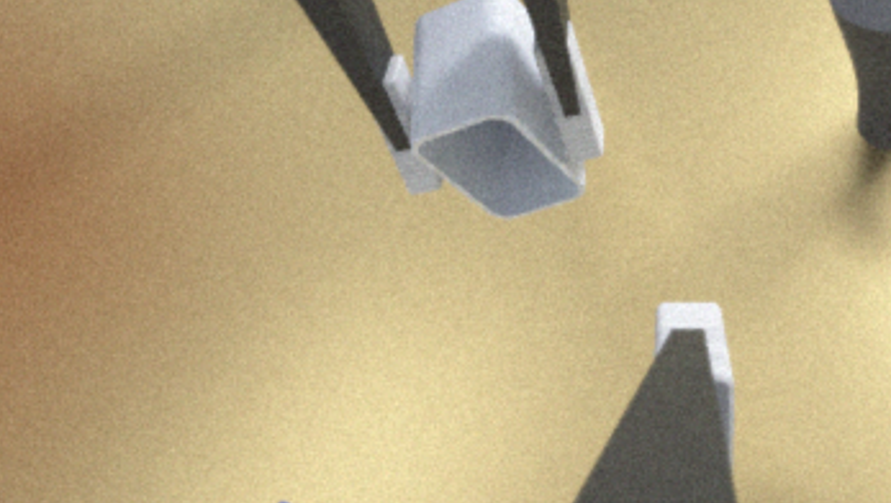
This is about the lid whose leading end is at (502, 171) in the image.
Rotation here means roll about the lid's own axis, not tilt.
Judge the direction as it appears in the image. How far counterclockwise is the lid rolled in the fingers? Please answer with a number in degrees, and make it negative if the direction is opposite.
14
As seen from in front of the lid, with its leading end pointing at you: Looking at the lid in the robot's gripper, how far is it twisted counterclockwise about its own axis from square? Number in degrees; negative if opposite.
14
